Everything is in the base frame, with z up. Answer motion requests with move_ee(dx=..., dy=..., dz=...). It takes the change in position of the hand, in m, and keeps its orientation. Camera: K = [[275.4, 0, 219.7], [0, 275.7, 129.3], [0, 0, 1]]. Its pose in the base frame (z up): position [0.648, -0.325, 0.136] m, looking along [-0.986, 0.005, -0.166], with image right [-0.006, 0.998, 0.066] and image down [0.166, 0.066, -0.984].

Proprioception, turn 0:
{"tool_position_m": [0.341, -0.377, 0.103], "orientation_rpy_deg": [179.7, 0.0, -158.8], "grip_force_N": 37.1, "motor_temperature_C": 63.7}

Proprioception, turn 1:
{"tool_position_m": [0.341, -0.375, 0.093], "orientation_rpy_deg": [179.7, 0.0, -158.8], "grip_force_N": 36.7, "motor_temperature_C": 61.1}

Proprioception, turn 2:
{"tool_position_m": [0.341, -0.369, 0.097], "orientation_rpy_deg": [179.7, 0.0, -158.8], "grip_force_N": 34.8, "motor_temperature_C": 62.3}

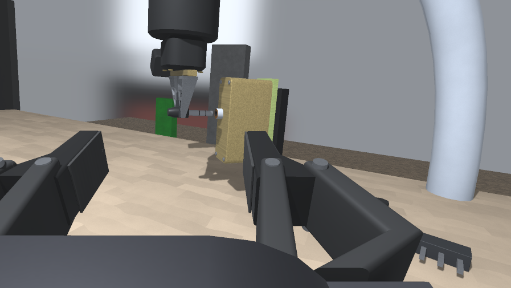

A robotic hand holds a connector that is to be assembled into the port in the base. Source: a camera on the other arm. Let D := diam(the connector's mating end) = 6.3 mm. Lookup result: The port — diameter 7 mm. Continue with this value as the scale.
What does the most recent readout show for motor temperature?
62.3 C
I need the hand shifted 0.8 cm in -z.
move_ee(dx=0.000, dy=0.000, dz=-0.008)
